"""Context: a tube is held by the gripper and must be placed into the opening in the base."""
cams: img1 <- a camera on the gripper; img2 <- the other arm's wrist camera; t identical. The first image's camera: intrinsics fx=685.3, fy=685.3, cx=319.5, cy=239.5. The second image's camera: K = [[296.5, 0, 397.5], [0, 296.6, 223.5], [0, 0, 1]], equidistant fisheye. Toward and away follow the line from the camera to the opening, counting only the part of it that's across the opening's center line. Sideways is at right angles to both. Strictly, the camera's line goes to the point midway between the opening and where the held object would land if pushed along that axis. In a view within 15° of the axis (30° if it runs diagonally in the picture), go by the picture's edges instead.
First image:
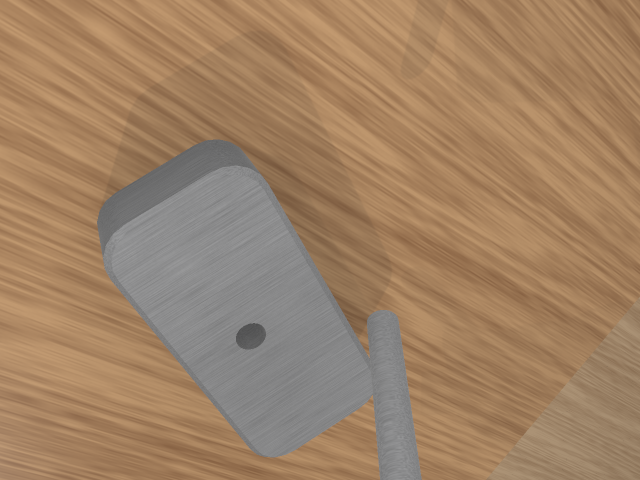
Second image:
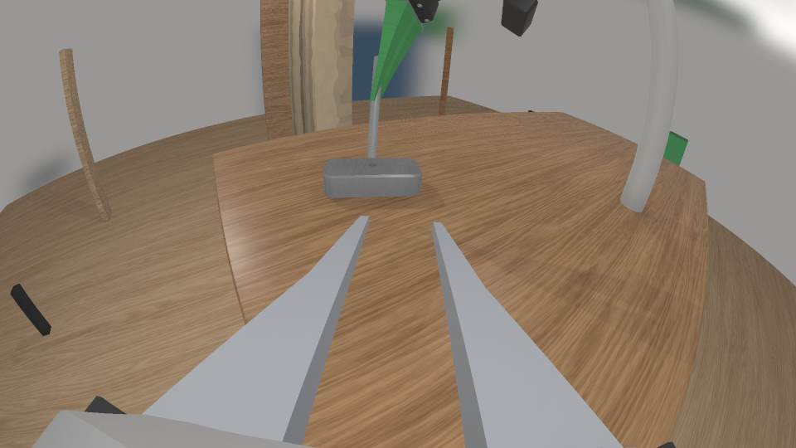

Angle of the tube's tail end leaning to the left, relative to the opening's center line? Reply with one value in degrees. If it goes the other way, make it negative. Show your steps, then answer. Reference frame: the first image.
Leading end at (382, 322)
50 mm back along its center line: (398, 462)
If it were straight, that would be at (473, 438)
The difference has a component of 76.4 px to the left
At about 4.33 px/mm, that's 76.4 / 4.33 = 17.6 mm
Its tail end leans asin(17.6 / 50) = 21° that way, so its leading end points to the right
=> 21
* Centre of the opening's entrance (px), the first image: (251, 336)
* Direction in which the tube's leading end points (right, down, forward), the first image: [0.00, -0.55, 0.84]
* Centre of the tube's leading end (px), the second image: (371, 157)
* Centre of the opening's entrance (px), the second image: (372, 164)
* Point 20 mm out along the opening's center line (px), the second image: (373, 148)
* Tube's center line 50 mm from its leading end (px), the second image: (374, 107)
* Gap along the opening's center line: 23.1 mm
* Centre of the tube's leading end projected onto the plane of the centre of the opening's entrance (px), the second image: (371, 178)
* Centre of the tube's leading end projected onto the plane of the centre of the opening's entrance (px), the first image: (352, 283)
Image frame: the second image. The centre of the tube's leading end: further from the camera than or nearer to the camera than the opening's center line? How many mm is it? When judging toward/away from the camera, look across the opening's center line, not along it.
Nearer, 36.0 mm
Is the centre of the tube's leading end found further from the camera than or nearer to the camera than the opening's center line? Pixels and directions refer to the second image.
Nearer
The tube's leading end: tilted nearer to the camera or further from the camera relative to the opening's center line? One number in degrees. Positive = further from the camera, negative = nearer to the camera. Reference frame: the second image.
-21
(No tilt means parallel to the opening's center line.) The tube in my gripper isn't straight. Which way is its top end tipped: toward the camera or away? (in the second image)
Away from the camera.
